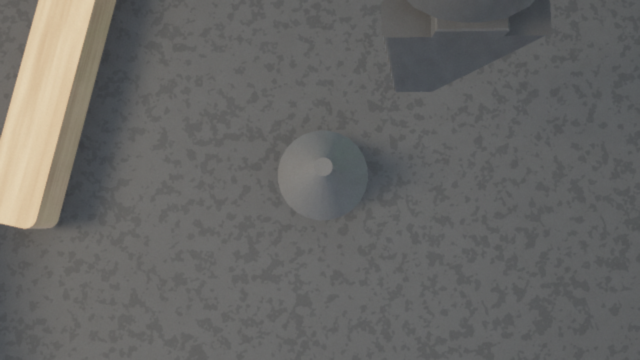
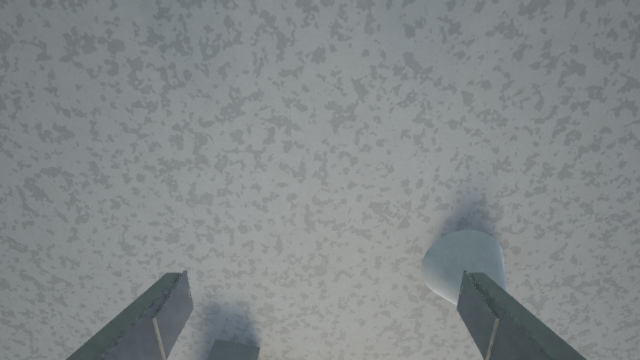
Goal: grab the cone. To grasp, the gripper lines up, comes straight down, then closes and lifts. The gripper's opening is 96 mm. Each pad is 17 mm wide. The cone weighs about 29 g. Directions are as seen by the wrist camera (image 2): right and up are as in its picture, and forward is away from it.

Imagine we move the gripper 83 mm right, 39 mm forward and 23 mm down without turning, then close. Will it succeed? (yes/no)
yes

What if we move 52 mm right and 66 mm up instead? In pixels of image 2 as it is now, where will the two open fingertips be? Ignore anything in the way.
(335, 104) and (606, 103)

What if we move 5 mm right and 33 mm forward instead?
(231, 264) and (437, 264)
